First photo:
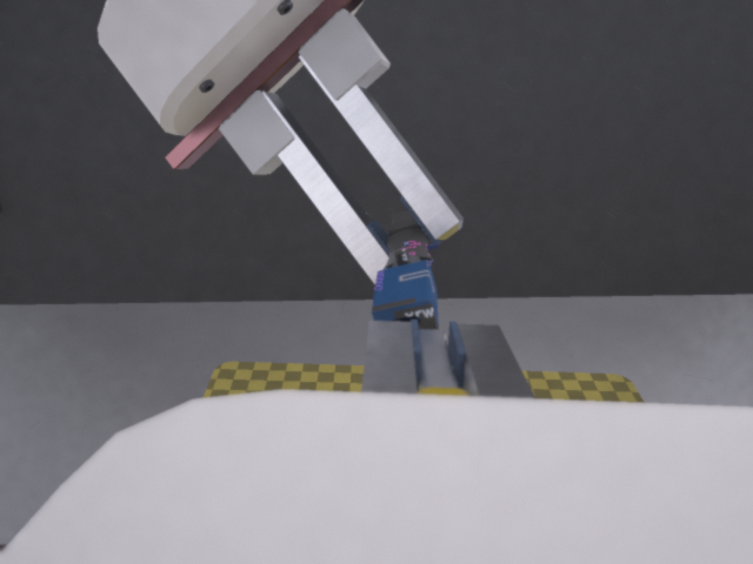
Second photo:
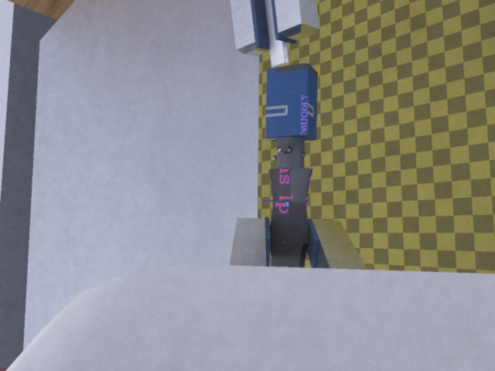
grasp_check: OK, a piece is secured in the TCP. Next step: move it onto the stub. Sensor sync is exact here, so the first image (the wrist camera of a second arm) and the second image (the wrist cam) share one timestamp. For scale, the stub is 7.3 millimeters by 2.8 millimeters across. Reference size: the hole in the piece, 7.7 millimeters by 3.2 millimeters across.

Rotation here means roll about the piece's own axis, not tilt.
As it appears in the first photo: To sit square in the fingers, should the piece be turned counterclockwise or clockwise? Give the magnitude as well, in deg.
25° counterclockwise

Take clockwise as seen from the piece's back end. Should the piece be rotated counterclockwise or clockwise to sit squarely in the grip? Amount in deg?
25° clockwise

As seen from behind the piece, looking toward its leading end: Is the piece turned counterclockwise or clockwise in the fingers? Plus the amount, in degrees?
25° counterclockwise
